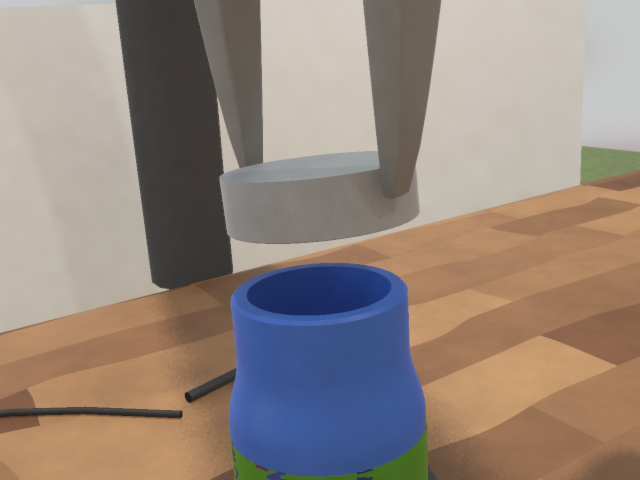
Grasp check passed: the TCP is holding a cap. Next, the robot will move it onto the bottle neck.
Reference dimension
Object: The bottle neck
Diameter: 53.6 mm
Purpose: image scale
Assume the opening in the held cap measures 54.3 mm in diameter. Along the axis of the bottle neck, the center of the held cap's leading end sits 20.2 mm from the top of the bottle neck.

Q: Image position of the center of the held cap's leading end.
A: [323, 220]
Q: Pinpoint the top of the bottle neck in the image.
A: [318, 288]
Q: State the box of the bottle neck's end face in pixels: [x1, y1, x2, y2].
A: [234, 262, 403, 320]
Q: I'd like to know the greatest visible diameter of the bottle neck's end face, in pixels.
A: 170 px
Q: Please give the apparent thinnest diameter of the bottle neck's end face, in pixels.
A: 57 px
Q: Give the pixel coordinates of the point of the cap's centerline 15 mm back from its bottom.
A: [317, 171]
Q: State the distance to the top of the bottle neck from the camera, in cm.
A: 22.6 cm
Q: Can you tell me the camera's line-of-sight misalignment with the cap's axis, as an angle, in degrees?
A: 79°
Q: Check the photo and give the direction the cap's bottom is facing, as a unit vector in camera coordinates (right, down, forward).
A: [0.11, 0.97, 0.22]
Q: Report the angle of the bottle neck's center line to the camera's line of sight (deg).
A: 71°
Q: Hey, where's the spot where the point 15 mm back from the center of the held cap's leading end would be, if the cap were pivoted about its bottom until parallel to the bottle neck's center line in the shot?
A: [320, 171]
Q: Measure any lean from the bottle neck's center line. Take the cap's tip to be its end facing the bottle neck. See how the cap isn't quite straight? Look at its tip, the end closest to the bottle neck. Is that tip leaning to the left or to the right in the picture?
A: Right
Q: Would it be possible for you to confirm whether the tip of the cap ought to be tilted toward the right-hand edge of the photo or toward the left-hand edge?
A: It ought to be tilted toward the left-hand edge.
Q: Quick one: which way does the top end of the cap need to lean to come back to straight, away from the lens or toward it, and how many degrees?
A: Toward the lens, 3°
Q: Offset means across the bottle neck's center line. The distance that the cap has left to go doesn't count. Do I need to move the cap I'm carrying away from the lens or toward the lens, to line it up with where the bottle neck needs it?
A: I need to move it toward the lens.
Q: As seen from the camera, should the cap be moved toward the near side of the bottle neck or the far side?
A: near
